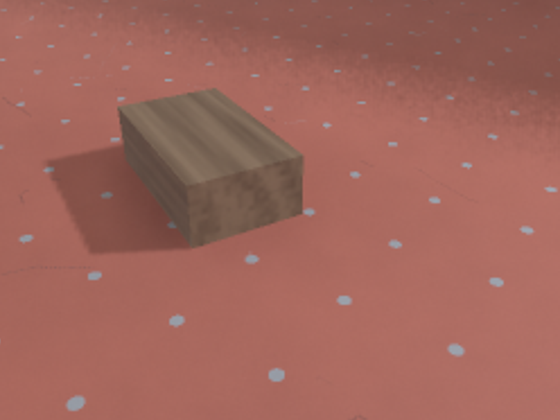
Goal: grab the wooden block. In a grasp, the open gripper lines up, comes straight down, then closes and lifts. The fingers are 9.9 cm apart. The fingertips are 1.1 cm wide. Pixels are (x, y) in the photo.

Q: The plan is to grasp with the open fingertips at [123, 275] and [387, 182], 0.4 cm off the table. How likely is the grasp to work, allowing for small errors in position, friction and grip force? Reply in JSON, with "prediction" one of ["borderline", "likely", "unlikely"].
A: {"prediction": "borderline"}
